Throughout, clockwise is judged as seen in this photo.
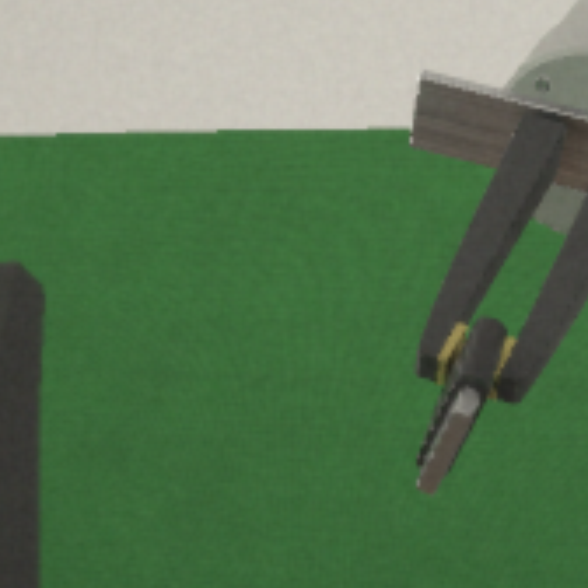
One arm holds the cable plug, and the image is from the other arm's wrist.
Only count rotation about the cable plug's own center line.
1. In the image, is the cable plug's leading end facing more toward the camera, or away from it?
Toward
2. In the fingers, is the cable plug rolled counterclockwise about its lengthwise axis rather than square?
No
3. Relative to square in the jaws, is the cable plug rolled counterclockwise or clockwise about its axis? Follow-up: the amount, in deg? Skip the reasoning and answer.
14 deg clockwise
